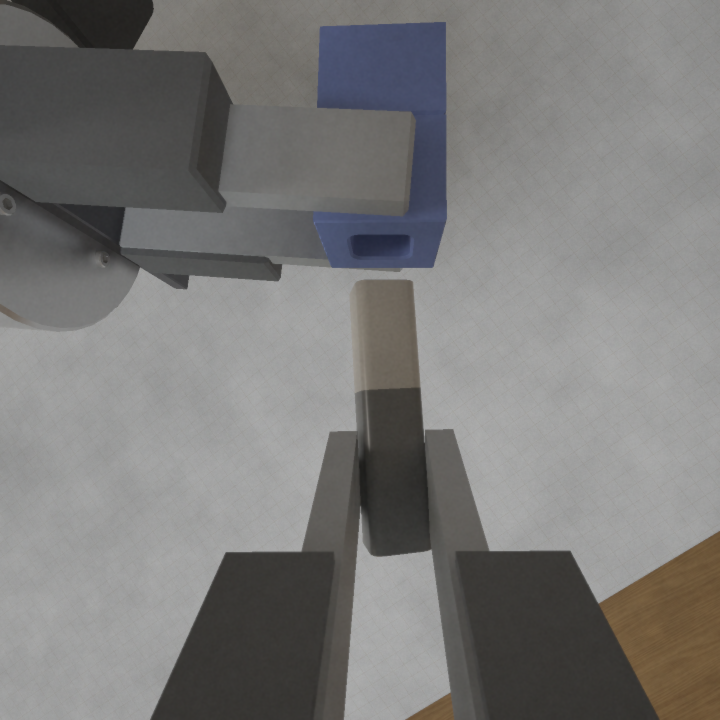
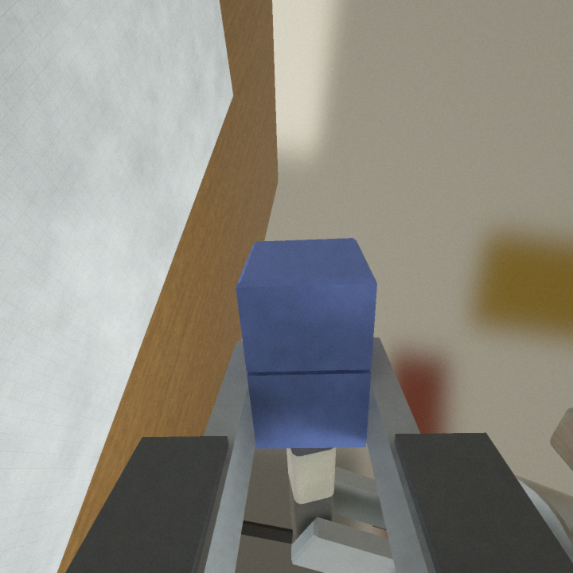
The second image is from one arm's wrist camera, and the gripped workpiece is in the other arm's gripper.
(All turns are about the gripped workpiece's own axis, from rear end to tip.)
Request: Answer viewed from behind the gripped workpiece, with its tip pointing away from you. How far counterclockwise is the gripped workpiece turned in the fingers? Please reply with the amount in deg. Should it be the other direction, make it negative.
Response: -14

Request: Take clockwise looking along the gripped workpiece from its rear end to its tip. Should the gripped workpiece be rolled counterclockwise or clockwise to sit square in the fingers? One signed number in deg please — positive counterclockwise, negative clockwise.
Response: 14

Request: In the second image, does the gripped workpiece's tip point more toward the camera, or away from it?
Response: Toward

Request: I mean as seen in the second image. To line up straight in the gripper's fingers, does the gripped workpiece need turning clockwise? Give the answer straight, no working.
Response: Yes
